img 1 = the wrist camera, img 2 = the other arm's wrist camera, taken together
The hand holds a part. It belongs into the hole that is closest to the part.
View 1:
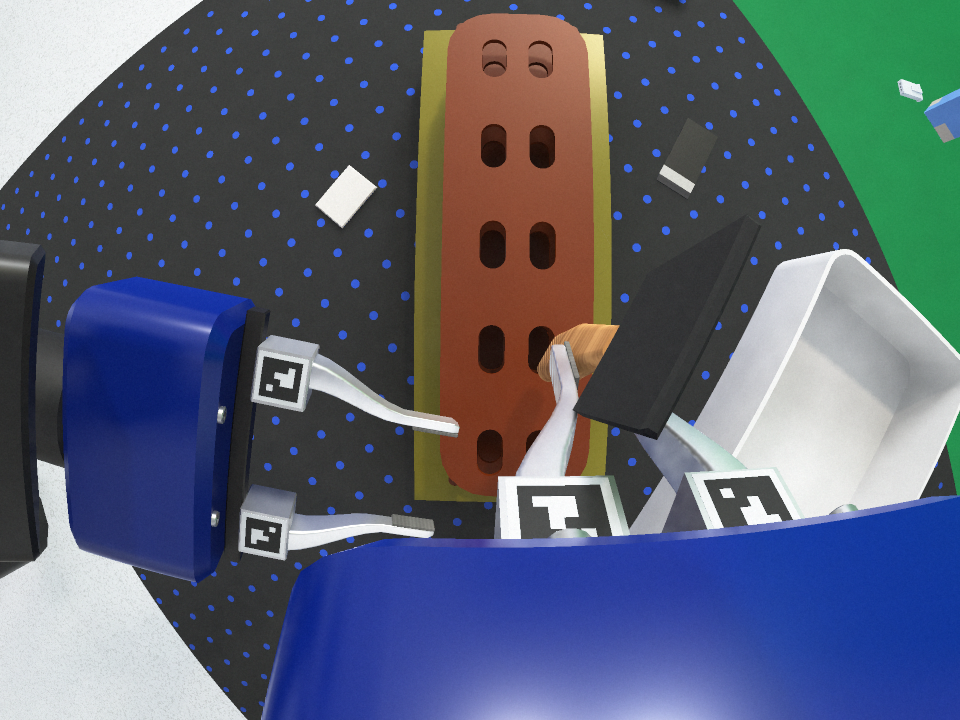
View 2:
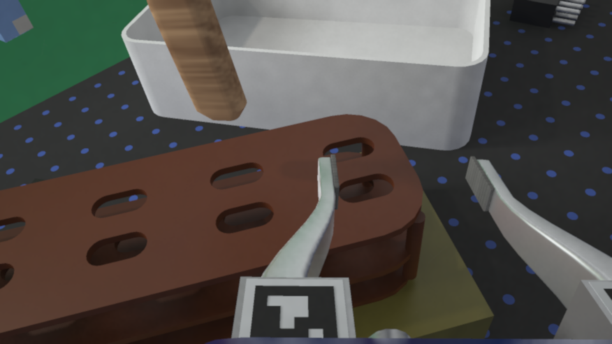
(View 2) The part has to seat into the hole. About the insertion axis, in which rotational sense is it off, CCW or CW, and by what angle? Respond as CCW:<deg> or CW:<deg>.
CW:30
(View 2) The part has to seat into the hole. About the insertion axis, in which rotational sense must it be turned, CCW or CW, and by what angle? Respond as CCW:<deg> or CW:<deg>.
CCW:30
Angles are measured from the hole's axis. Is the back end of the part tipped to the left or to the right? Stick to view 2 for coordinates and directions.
left
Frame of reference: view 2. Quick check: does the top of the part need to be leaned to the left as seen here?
No.
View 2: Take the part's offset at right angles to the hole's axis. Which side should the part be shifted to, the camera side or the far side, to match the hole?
The camera side, 1.9 mm.
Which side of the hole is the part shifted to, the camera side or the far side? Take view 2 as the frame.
The far side, 1.9 mm.
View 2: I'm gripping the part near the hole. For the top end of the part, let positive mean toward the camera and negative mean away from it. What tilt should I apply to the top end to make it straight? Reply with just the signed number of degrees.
3
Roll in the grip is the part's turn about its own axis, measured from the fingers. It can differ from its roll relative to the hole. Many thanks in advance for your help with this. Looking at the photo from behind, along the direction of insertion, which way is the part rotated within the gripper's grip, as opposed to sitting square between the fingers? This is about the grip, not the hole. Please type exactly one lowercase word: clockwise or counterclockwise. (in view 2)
clockwise
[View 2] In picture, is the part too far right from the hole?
Yes
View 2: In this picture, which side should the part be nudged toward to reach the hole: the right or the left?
It should be nudged toward the left.
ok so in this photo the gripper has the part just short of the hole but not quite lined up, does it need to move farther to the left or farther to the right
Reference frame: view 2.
farther to the left
